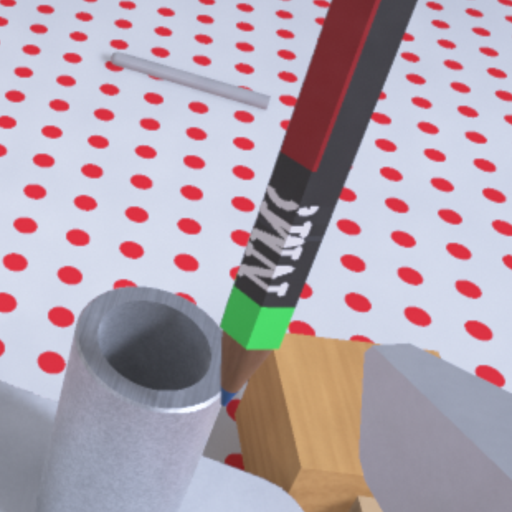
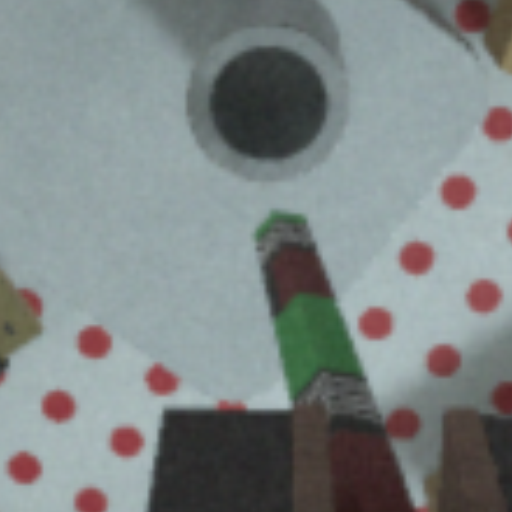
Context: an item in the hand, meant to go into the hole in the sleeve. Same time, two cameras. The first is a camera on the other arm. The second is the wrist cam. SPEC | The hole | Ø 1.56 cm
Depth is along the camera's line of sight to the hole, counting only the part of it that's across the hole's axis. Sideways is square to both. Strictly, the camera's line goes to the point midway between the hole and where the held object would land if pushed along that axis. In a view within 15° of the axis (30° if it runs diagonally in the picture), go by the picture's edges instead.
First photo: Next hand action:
Tilt the item's rear end 5 degrees toward the camera, pivoting on its leading end. Move the item 10.5 mm left and 10.1 mm away from the camera. Then slide it straight in.
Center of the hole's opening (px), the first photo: (154, 343)
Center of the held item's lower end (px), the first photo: (223, 403)
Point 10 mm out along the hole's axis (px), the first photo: (169, 294)
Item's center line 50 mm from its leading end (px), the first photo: (355, 47)
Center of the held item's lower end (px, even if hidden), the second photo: (278, 220)
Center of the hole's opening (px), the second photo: (268, 103)
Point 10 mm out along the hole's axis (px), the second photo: (268, 118)
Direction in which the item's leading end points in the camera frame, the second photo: [-0.03, -0.35, 0.94]
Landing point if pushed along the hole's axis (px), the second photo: (278, 209)
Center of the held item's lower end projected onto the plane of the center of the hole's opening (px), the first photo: (212, 431)

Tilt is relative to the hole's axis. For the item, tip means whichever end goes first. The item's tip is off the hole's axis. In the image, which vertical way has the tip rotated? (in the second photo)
Down
